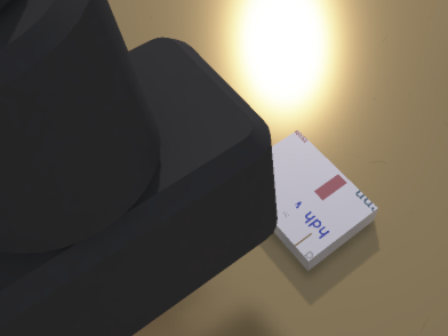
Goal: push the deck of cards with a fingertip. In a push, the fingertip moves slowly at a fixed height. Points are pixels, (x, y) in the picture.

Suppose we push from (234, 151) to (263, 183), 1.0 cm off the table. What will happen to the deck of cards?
It slides, and turns counterclockwise by about 5° (seen from above).
